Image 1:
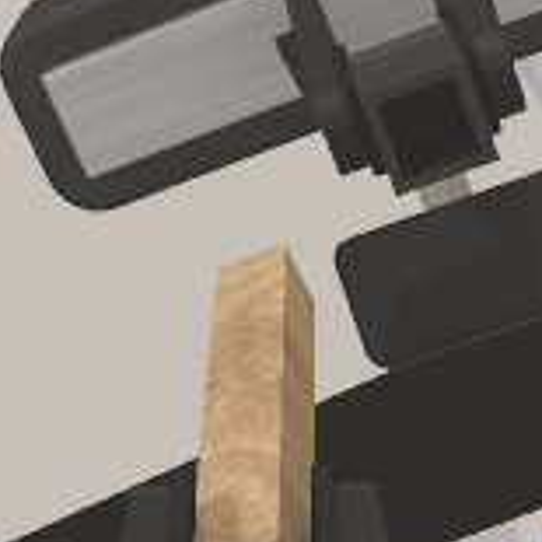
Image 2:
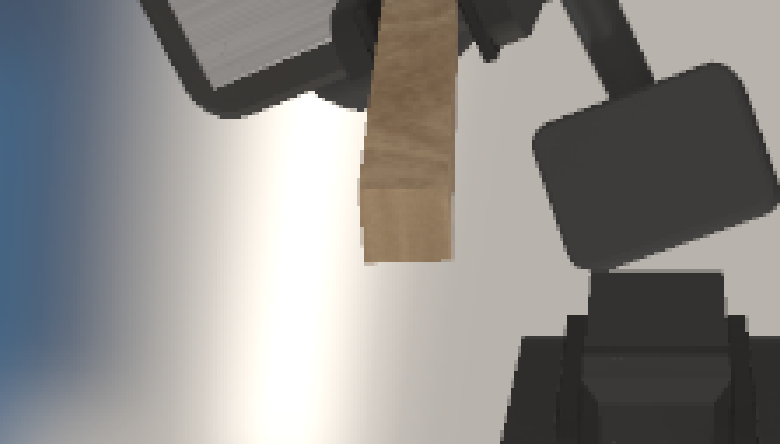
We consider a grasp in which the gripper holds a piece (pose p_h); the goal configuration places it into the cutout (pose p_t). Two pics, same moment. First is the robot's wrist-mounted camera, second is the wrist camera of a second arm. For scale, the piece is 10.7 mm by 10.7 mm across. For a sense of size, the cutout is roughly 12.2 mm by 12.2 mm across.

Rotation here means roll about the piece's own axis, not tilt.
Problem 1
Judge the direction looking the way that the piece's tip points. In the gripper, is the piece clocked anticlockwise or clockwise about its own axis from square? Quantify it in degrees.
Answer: 23 deg anticlockwise
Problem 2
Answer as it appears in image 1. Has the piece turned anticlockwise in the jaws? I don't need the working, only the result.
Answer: Yes
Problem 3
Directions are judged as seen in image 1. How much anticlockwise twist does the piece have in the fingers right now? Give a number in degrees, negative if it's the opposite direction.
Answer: +23
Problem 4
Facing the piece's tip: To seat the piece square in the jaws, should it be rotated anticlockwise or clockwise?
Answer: Anticlockwise
